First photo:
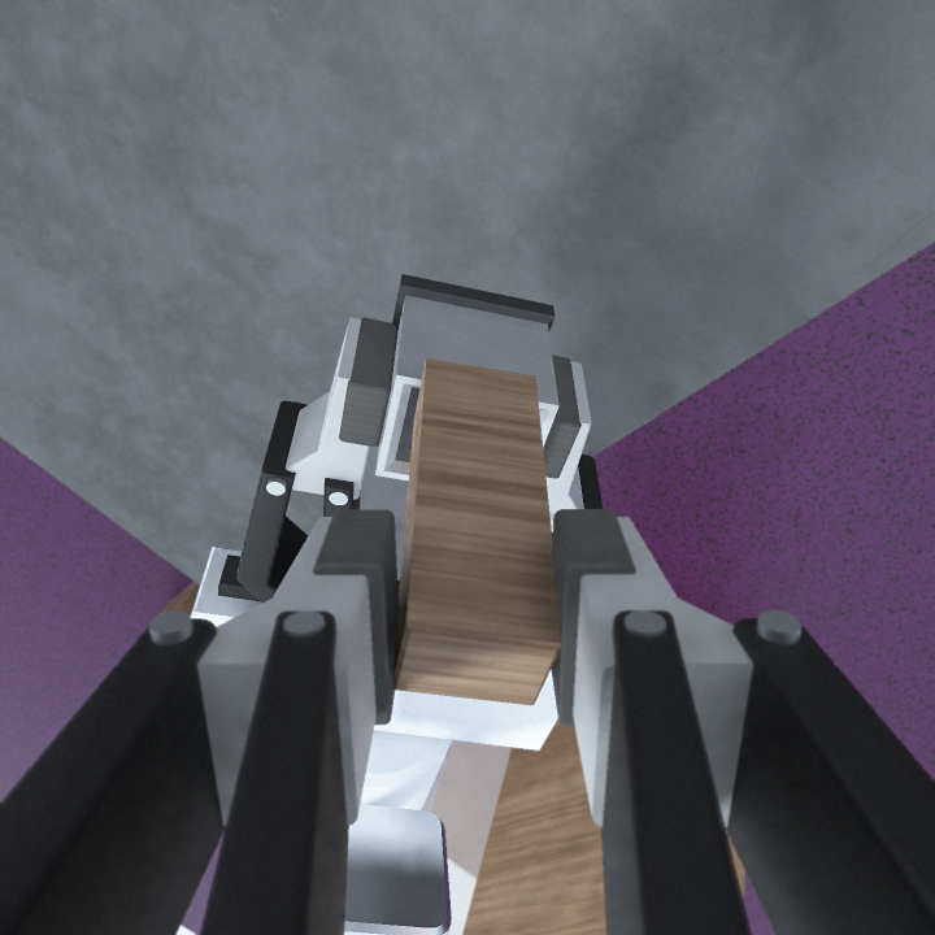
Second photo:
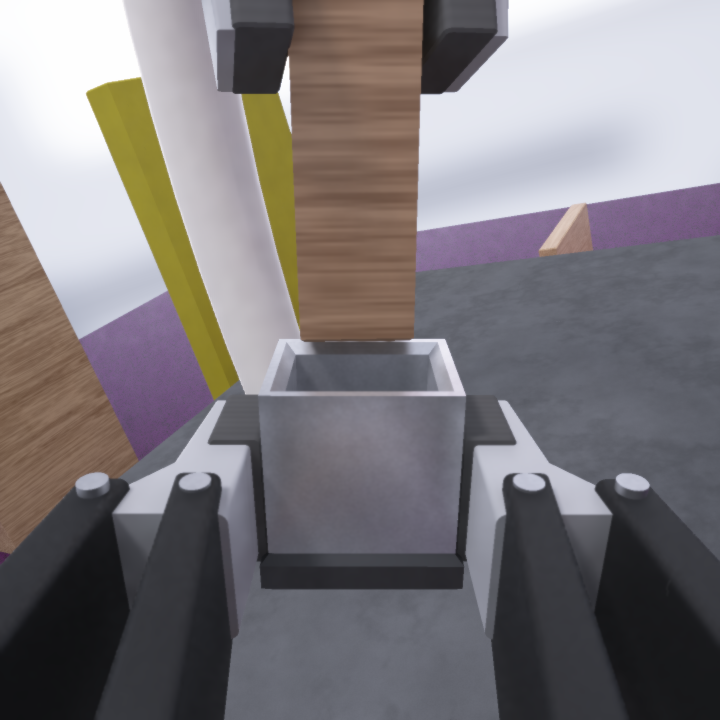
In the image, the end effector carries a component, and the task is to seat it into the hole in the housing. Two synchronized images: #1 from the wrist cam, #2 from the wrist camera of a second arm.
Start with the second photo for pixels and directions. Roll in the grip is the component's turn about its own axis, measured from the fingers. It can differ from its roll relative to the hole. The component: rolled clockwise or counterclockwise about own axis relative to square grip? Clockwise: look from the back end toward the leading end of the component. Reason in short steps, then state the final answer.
Across its leading end, its midline runs from [306, 330] to [406, 328]
Square in the fingers, that would run from [306, 333] to [404, 325]
So it's rolled about 12° clockwise
=> clockwise

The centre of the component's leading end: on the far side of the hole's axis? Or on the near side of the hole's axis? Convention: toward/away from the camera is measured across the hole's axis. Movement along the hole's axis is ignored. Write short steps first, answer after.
The second photo: leading end at [356, 329], hole at [362, 364]
The first photo: leading end at [473, 396], hole at [463, 441]
Let g be the gap along the axis, d the offset away from the second photo's camera, and s the offset to the right in the second photo
s ≈ -1.1 mm
In the second photo it looks 7.1 mm out along the axis: 0.93 g + 0.37 d = 7.1
In the first photo it looks -9.2 mm out along the axis: 0.64 g - 0.75 d + 0.17 s = -9.2
Solving: g = 2.1 mm, d = 13.8 mm
=> far side

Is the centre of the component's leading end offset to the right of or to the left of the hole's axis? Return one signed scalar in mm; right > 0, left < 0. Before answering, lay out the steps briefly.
Leading end at [356, 329], hole at [362, 364]
Gap along the axis ≈ 2.1 mm
Pushed straight in, it lands at [356, 339]
Its miss has a component of 5.6 px left
Scale that way ≈ 5.09 px/mm
Offset = 5.6 / 5.09 = 1.1 mm
=> -1.1
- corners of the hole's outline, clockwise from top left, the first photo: [411, 392], [537, 416], [511, 486], [394, 466]
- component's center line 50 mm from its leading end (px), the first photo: [473, 588]
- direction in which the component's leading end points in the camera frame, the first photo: [0.00, -0.67, 0.74]
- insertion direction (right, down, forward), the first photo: [0.00, -0.67, 0.75]
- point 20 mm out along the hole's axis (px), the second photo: [362, 257]
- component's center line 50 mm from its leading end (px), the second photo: [354, 60]
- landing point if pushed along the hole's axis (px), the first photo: [473, 390]

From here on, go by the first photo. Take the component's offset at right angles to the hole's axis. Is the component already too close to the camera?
Yes
